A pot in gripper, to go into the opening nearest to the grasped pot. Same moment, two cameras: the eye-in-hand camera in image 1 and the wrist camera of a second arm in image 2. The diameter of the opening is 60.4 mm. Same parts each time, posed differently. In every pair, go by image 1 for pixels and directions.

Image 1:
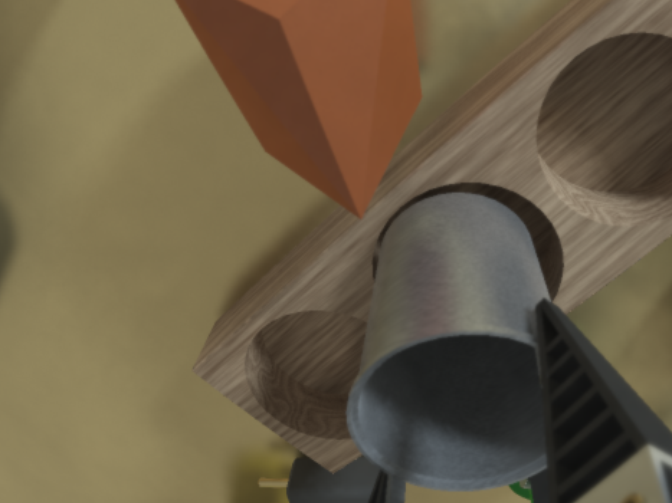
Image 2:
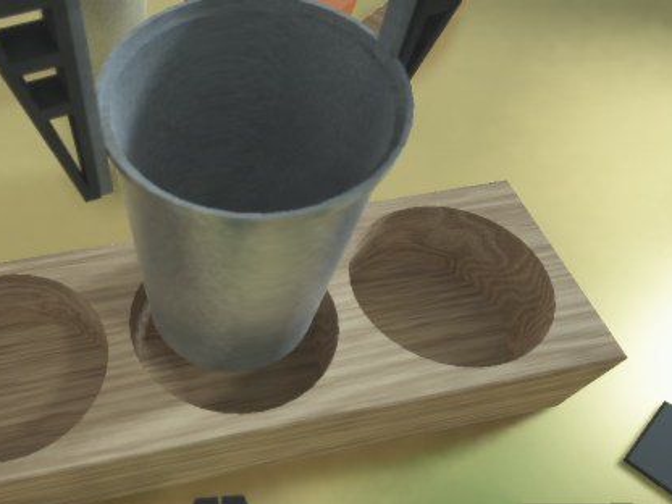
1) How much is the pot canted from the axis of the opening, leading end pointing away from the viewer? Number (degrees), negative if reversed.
-4
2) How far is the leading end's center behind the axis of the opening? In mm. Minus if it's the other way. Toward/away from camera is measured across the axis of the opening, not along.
-5.0
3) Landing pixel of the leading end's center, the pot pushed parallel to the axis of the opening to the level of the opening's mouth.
(456,257)
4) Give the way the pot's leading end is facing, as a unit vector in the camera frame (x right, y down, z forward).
[0.00, -0.51, 0.86]

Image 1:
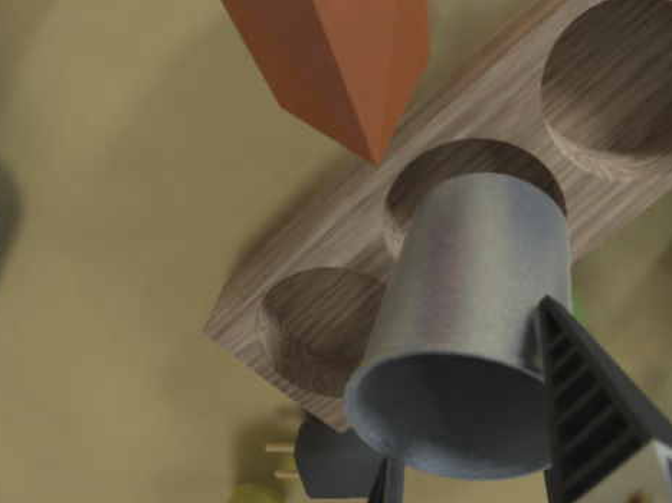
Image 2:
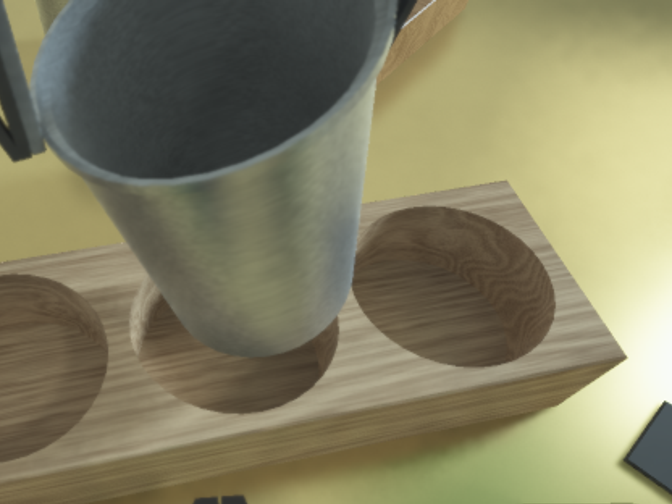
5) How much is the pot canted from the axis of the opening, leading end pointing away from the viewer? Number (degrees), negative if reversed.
-11
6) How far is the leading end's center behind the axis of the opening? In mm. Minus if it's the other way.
-4.4
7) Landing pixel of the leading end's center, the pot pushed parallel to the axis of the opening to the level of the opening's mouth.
(485,211)
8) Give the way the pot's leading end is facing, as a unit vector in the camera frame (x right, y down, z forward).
[0.17, -0.64, 0.75]

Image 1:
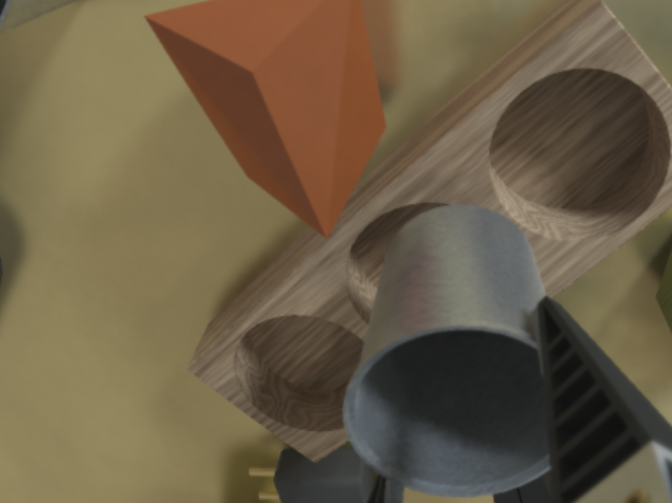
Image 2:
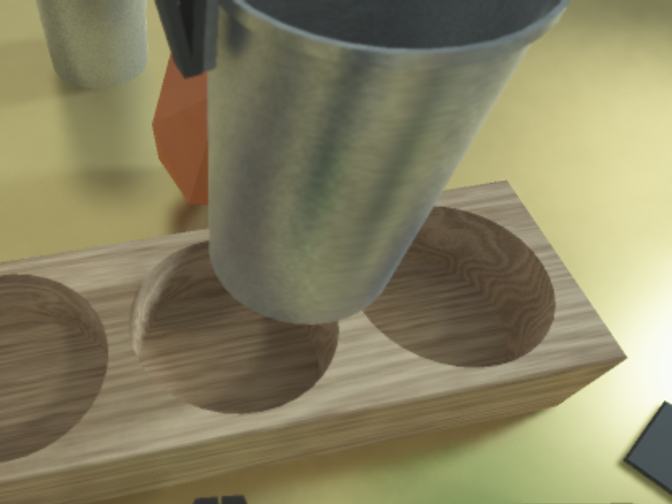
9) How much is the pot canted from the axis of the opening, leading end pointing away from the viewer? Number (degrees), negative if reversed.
0
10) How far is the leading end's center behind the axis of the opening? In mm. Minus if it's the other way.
-15.4
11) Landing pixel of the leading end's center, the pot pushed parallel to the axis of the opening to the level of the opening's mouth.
(458,242)
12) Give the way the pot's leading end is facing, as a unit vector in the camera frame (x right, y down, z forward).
[0.03, -0.45, 0.89]
